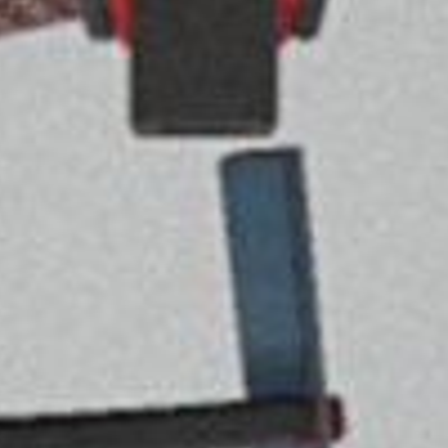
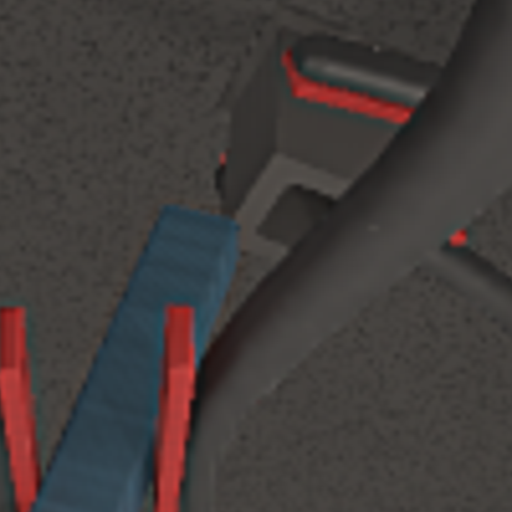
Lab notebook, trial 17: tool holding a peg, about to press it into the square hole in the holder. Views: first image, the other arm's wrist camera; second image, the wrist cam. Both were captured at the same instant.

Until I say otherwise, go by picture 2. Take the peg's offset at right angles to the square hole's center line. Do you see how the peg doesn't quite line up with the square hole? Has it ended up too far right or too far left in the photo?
It's ended up too far left.
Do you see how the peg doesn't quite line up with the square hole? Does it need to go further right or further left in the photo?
It needs to go further right.
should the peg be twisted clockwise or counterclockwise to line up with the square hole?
clockwise
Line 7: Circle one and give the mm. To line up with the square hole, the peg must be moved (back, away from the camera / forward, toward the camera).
Forward, toward the camera, 2.7 mm
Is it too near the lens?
No
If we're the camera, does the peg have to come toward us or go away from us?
toward us
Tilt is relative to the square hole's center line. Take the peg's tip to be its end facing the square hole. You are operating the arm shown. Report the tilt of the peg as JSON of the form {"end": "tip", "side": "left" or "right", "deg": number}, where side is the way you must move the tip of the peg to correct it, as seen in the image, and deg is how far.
{"end": "tip", "side": "left", "deg": 13}
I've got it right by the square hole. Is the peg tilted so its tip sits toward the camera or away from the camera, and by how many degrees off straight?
Tip toward the camera, 2°
